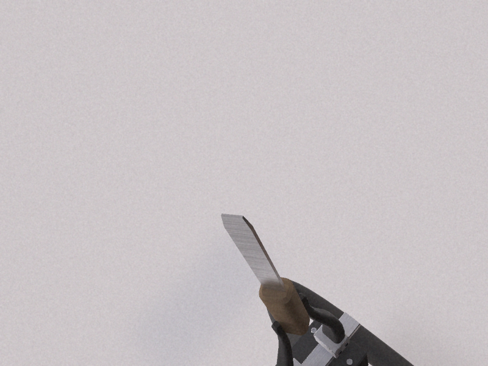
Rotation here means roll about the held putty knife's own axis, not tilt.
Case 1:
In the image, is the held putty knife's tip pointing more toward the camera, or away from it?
Toward
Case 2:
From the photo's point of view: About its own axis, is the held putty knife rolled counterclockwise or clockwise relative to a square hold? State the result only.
Counterclockwise
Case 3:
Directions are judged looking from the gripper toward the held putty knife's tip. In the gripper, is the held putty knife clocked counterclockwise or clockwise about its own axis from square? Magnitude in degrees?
Clockwise, 30°
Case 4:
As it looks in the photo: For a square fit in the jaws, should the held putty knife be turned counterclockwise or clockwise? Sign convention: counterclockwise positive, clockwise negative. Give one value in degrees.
-30
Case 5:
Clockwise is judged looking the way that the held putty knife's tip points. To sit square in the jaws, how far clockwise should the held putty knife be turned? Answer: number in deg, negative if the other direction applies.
-30
